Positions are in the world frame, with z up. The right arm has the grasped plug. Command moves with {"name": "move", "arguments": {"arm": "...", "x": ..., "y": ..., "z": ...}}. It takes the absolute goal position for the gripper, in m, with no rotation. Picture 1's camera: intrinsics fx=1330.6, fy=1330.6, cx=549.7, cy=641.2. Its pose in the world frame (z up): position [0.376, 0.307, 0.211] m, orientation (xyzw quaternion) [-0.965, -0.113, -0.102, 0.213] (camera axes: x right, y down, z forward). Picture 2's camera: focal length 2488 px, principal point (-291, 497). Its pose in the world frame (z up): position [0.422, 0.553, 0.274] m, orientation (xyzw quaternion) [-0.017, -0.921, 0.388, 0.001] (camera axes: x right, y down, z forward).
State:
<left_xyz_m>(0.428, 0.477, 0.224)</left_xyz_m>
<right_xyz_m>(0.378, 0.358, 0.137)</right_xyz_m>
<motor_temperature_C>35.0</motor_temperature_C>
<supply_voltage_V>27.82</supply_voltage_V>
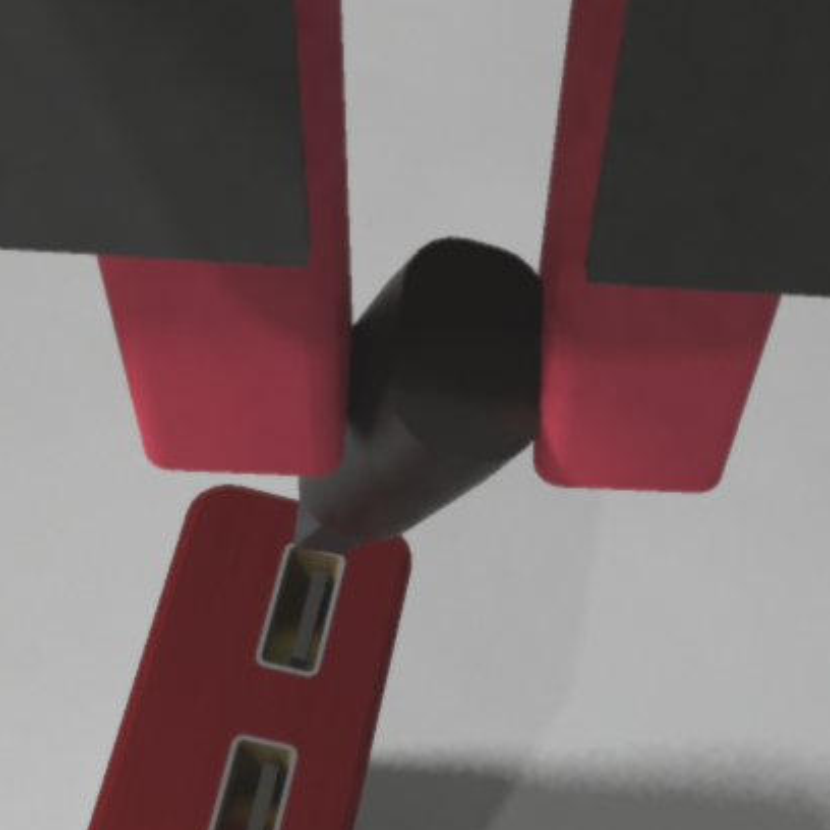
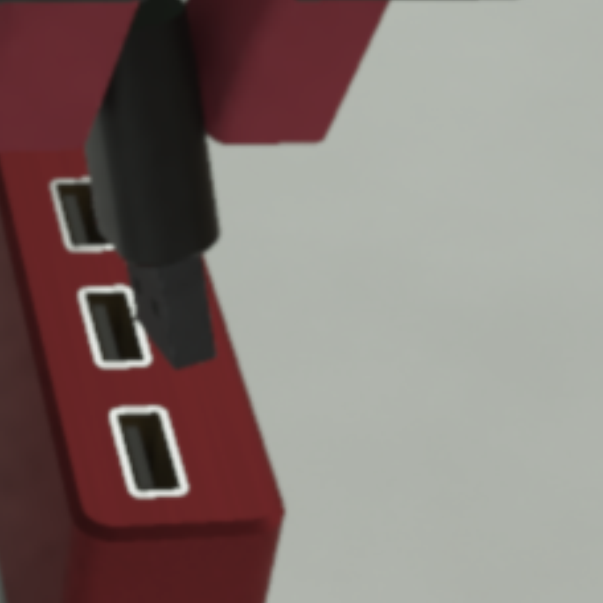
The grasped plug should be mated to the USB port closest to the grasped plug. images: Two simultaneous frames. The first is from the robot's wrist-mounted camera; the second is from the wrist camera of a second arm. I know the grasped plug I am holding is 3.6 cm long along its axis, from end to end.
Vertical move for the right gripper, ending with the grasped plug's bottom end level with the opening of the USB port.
{"name": "move", "arguments": {"arm": "right", "x": 0.378, "y": 0.358, "z": 0.119}}
